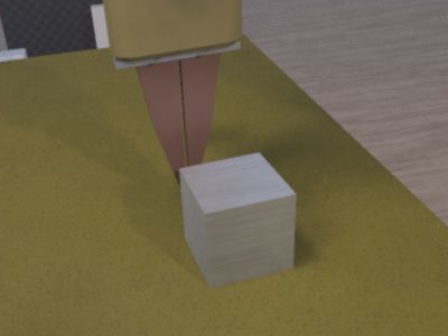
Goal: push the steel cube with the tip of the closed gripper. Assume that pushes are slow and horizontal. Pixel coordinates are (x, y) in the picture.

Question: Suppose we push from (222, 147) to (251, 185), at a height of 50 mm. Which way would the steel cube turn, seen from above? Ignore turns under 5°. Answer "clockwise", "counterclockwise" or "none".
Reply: clockwise
